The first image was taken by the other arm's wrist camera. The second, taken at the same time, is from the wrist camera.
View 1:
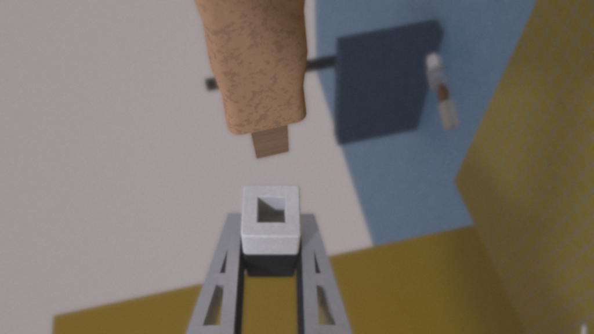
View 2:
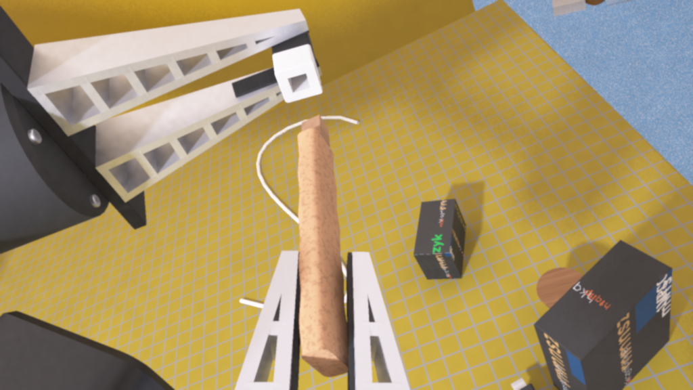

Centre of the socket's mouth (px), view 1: (271, 209)
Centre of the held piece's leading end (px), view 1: (269, 142)
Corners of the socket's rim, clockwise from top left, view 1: (257, 196), (285, 197), (285, 222), (257, 221)
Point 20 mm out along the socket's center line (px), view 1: (272, 165)
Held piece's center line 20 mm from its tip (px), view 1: (261, 78)
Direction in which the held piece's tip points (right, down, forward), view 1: [0.01, 0.45, 0.89]
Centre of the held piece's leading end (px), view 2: (315, 125)
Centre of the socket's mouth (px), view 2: (299, 83)
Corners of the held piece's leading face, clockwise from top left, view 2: (301, 122), (319, 114), (328, 128), (310, 135)
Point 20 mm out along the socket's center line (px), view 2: (306, 120)
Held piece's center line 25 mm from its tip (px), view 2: (317, 179)
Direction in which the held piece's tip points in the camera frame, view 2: [-0.07, -0.72, 0.69]
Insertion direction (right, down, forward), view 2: [-0.16, -0.74, 0.65]
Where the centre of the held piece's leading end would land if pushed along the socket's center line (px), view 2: (306, 80)
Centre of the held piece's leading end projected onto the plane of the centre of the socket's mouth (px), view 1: (269, 199)
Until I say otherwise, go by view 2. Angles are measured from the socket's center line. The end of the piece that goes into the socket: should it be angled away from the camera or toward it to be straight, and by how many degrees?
Toward the camera, 3°
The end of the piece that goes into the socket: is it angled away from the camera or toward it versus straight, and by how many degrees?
Away from the camera, 3°
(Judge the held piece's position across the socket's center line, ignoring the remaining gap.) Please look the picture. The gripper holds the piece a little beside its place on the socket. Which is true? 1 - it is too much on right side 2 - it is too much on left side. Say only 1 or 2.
1
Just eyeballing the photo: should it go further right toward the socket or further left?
It should go further left.
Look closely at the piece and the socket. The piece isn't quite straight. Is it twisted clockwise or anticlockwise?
anticlockwise
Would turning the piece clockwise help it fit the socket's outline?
Yes.
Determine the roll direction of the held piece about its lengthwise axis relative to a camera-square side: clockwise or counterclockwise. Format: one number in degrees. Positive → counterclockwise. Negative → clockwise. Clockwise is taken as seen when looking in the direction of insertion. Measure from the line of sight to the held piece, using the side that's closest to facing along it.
26
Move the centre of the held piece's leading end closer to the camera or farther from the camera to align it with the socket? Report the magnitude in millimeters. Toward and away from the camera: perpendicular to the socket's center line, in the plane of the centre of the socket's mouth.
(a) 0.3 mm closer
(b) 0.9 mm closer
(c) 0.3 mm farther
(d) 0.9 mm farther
d
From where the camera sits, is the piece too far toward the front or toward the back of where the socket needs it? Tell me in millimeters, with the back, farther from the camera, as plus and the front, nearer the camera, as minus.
-0.9 mm
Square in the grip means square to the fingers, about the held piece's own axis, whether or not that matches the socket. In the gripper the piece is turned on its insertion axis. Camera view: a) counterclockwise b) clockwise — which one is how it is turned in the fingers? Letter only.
a
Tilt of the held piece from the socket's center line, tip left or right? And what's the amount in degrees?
5° right
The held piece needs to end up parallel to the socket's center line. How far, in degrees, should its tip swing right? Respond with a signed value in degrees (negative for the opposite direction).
-5
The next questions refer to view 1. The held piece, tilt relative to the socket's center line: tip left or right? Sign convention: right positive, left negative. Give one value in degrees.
4
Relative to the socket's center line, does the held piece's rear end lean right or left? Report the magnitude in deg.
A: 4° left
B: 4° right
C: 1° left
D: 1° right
A
